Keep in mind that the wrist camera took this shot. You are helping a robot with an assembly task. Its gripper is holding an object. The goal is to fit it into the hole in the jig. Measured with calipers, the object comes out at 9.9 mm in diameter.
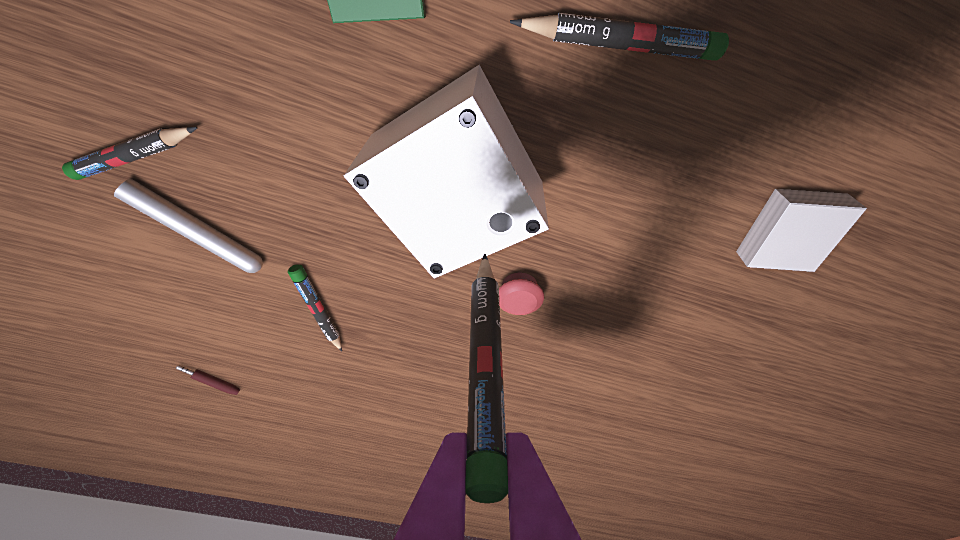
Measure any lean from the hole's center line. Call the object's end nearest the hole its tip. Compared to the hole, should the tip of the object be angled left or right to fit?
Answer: Right.
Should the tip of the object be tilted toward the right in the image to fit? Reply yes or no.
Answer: yes
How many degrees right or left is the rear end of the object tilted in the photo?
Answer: 2.8° right.
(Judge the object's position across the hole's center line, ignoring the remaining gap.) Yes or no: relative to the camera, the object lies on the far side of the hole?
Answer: No
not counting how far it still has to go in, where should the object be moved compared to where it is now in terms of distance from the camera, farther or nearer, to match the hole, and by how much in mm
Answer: farther, 1.8 mm
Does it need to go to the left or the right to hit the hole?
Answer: right
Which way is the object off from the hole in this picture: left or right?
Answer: left
